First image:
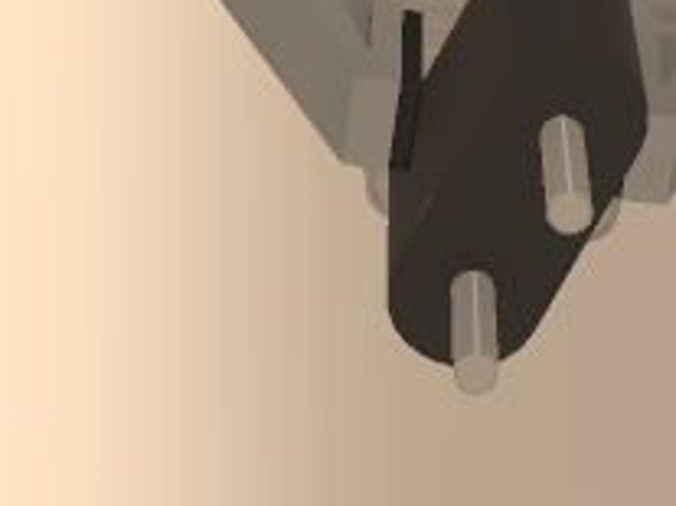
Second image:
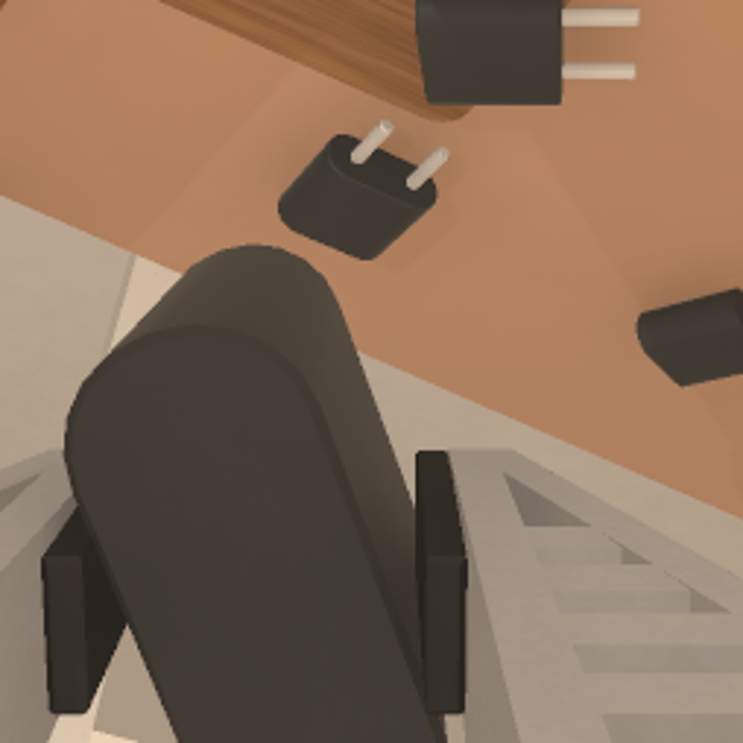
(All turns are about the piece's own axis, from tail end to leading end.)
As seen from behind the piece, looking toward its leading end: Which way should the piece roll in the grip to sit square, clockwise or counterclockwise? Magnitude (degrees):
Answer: 20 degrees clockwise
